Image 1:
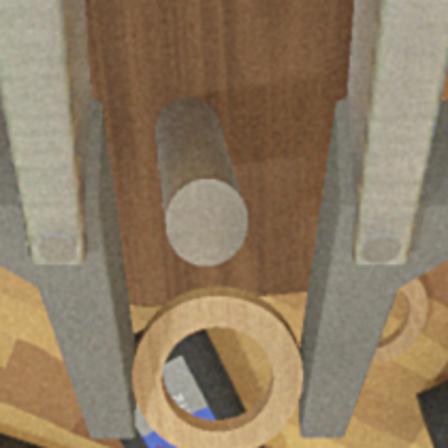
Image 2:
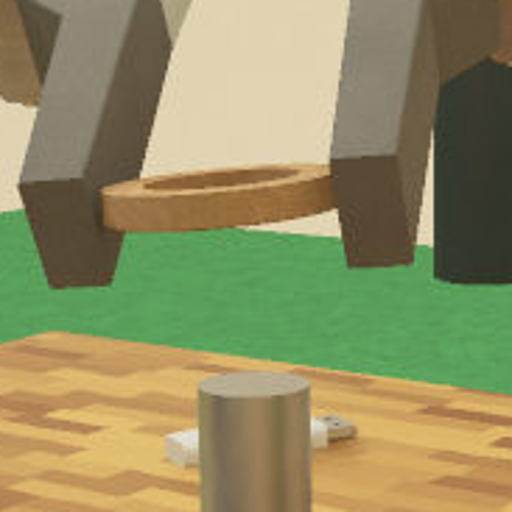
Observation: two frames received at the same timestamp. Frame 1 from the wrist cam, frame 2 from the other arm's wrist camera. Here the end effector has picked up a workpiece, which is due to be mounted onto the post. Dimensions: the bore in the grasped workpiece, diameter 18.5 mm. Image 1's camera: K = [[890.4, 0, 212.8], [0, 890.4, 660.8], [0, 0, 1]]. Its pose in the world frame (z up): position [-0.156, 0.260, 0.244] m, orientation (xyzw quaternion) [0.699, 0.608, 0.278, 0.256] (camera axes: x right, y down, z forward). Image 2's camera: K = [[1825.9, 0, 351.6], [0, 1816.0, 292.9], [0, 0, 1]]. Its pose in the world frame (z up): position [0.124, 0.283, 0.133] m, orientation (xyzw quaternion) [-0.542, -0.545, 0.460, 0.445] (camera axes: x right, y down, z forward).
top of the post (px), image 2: (253, 383)
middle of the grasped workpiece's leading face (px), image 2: (225, 213)
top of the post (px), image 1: (206, 223)

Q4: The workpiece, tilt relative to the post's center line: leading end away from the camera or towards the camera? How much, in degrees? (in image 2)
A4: towards, 1°
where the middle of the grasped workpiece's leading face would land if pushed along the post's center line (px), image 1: (207, 310)
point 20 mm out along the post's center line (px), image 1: (216, 267)
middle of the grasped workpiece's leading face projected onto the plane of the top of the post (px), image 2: (230, 413)
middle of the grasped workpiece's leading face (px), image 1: (217, 370)

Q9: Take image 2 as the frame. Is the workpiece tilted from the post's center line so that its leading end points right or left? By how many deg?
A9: right, 4°

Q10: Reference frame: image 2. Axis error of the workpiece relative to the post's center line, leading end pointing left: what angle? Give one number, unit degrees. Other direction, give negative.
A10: -4

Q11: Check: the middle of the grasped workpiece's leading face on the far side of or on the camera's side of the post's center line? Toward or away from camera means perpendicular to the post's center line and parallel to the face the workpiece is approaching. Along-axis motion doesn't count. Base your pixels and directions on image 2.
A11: camera's side

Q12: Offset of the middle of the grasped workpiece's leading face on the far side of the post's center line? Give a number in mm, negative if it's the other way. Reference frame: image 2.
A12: -15.1
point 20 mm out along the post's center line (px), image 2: (250, 228)
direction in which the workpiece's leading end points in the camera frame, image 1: [0.00, -0.69, 0.72]
